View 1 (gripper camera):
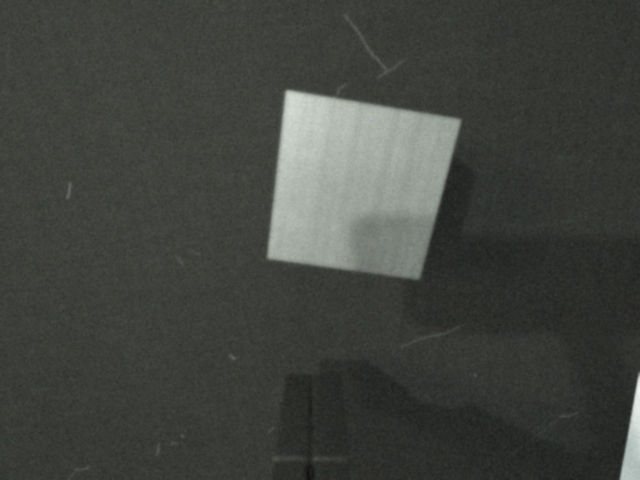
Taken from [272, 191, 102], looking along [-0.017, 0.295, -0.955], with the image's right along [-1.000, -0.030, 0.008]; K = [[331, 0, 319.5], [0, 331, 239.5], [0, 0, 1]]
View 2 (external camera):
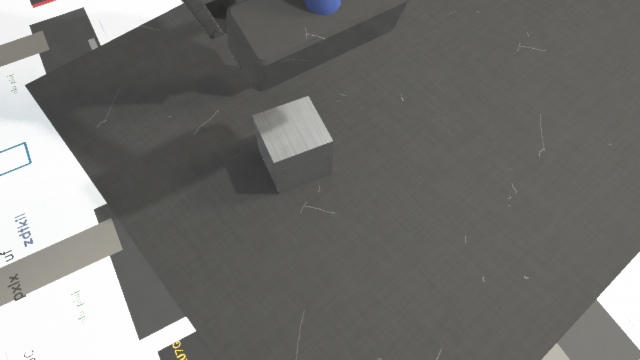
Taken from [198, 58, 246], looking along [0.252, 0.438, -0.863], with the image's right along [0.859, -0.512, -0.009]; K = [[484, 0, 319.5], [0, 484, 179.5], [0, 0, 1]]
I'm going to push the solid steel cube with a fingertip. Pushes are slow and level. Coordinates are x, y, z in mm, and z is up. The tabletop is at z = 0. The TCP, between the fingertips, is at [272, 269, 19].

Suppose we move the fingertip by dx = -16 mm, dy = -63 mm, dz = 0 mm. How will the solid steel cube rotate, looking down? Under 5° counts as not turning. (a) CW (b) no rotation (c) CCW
c
